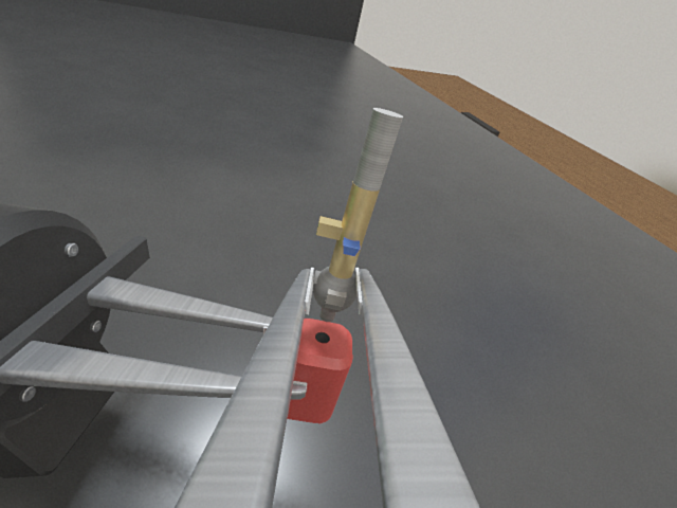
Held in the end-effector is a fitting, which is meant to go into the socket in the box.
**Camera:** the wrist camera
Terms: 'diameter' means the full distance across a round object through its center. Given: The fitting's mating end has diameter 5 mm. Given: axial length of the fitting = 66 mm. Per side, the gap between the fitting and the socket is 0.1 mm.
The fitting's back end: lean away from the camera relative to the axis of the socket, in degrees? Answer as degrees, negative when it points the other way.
0

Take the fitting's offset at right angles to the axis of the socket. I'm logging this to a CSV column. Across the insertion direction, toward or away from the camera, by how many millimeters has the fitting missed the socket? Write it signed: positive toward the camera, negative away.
-3

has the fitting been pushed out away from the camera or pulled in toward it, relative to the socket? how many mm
pushed out away from the camera, 3 mm

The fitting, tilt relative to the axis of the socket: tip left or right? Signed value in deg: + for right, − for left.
0

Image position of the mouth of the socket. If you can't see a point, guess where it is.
x=322, y=337

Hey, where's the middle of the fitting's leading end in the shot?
x=326, y=317

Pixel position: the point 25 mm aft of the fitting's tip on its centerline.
x=345, y=255

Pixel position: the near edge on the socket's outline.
x=321, y=343

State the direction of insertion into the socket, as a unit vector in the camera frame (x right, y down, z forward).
[-0.24, 0.83, 0.51]

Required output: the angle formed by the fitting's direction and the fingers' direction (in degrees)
82

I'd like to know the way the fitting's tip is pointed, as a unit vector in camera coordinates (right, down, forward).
[-0.24, 0.83, 0.51]

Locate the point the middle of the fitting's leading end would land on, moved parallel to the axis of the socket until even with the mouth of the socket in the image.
x=322, y=331

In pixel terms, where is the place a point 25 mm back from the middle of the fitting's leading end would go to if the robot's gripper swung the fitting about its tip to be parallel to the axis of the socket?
x=345, y=255

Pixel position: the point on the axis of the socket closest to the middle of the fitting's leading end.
x=327, y=323

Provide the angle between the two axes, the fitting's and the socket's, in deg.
0
